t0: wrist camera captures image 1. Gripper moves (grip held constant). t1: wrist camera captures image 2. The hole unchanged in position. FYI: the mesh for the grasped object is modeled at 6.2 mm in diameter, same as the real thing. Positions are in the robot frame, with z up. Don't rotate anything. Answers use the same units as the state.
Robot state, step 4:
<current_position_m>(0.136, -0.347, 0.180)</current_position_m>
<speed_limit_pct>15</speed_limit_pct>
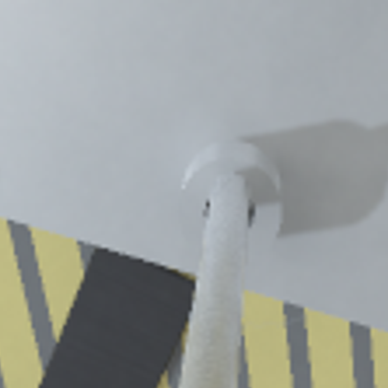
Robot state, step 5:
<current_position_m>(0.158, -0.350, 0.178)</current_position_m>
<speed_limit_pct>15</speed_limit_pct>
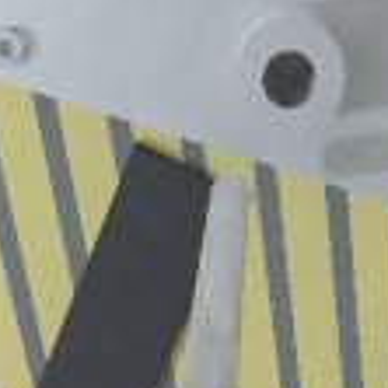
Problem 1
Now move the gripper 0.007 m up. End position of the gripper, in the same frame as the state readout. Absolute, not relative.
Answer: (0.158, -0.350, 0.185)
